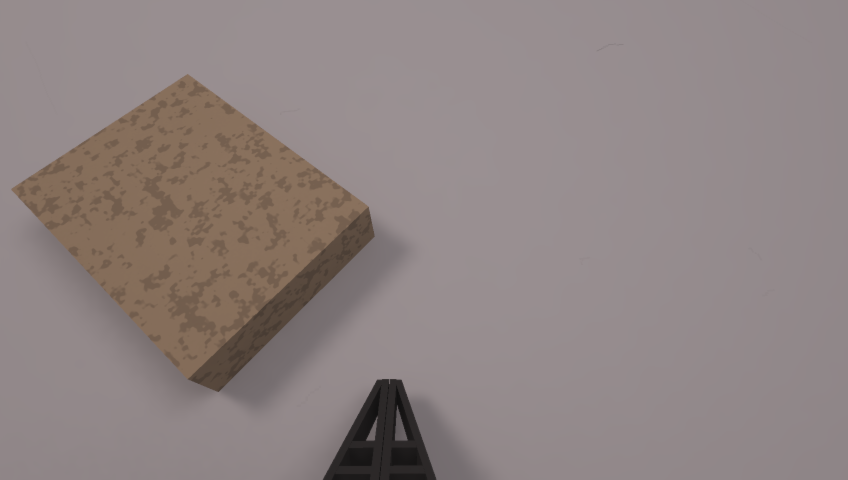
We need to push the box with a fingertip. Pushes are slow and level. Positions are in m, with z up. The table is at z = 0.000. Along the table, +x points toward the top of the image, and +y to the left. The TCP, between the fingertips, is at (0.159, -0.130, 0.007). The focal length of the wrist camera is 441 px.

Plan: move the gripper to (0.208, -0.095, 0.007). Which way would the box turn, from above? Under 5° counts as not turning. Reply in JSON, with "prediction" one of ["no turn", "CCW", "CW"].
{"prediction": "CCW"}
